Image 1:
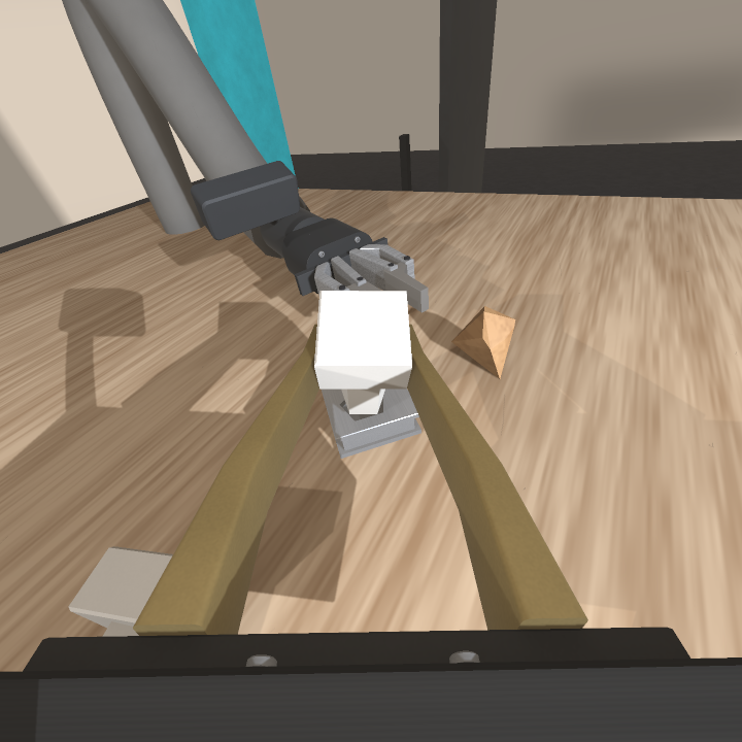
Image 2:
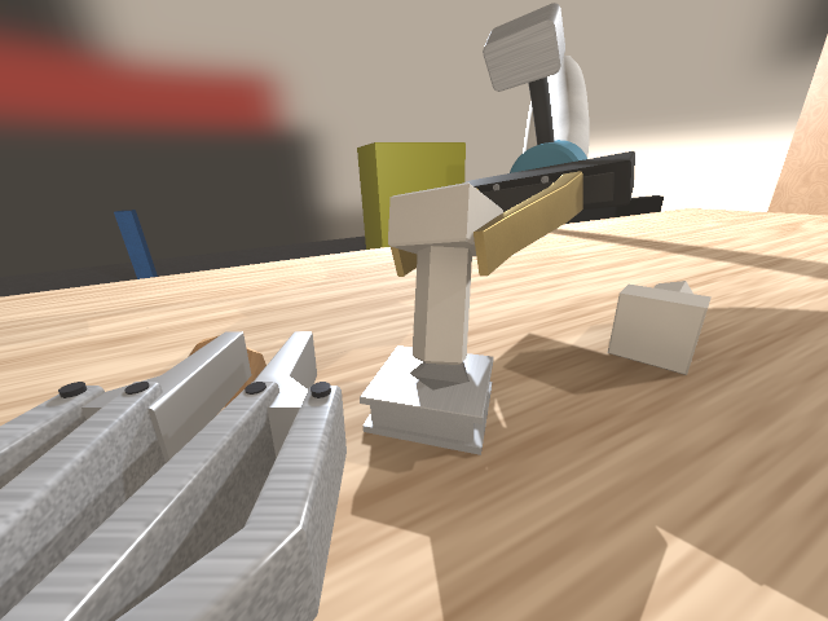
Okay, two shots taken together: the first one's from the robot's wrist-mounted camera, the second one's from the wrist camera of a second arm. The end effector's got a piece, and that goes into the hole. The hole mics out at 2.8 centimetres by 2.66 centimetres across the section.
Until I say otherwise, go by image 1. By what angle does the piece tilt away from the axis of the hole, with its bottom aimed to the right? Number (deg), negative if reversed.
-4

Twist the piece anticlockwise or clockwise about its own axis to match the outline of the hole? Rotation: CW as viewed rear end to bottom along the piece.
anticlockwise

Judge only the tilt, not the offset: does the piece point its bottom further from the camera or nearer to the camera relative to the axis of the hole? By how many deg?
further, 22°
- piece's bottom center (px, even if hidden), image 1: (363, 397)
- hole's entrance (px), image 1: (363, 403)
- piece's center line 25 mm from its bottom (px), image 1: (363, 378)
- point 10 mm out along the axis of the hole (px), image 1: (361, 391)
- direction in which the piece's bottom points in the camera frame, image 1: [-0.02, 0.48, 0.88]
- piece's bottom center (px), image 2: (440, 360)
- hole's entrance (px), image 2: (440, 371)
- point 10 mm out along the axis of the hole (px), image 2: (440, 352)
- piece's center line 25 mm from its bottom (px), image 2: (443, 306)
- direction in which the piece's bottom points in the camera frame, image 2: [-0.05, 1.00, 0.01]
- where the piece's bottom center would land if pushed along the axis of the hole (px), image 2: (440, 370)
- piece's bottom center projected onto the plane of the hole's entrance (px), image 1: (364, 404)

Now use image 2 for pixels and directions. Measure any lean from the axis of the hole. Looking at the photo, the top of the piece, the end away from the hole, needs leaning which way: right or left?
left
